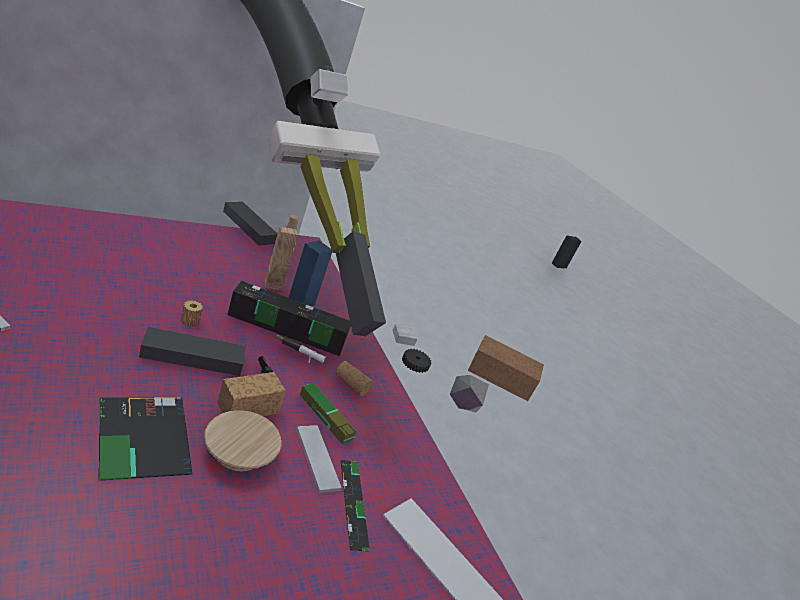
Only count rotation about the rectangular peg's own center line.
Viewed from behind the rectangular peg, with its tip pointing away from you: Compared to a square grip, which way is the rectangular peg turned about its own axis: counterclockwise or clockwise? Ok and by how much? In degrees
Counterclockwise, 15°
